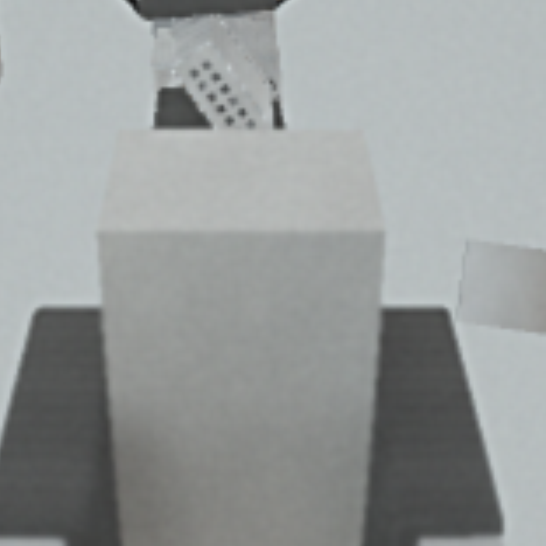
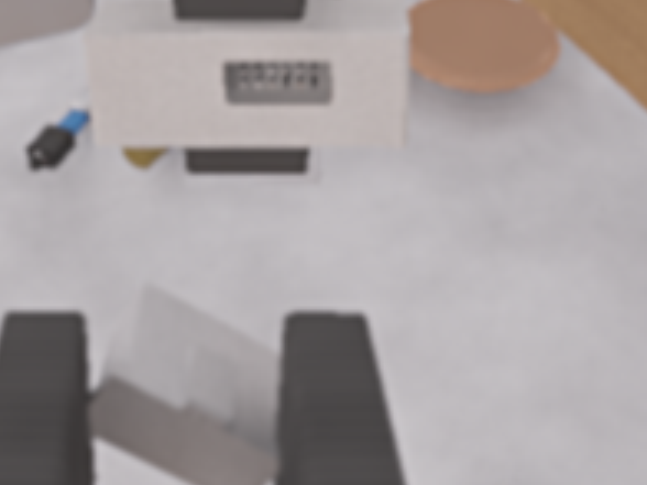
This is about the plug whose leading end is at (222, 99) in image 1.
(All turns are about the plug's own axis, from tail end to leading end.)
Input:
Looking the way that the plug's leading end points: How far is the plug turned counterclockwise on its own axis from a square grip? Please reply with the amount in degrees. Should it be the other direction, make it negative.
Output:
-29.8
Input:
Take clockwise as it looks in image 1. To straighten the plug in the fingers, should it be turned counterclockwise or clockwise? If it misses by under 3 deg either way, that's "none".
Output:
clockwise
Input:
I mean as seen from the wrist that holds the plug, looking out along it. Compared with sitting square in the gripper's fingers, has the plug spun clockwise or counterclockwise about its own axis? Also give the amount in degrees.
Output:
clockwise, 29.8 deg
